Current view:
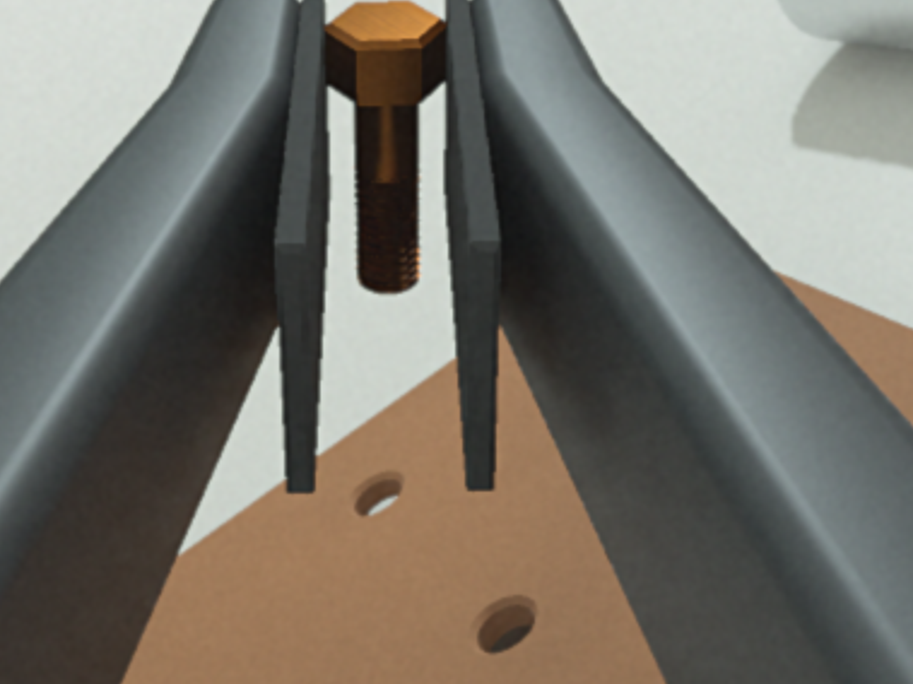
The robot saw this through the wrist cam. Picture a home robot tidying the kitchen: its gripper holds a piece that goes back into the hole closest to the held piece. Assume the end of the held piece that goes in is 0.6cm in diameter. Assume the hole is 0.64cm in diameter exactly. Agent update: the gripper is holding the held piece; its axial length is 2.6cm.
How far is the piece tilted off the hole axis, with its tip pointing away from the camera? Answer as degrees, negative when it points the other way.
12.7
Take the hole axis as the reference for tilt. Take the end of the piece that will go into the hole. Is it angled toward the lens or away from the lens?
Away from the lens
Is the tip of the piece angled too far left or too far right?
Too far left
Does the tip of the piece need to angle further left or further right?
Further right
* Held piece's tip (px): (388, 278)
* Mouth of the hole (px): (502, 624)
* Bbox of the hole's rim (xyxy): [474, 600, 531, 649]
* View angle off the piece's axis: 57.0°
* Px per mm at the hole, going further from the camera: 6.3
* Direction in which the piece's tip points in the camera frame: [0.00, 0.90, 0.43]
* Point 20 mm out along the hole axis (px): (414, 471)
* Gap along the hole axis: 39.6 mm
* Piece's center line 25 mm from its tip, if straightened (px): (258, 47)
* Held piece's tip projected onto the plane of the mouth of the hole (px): (566, 598)
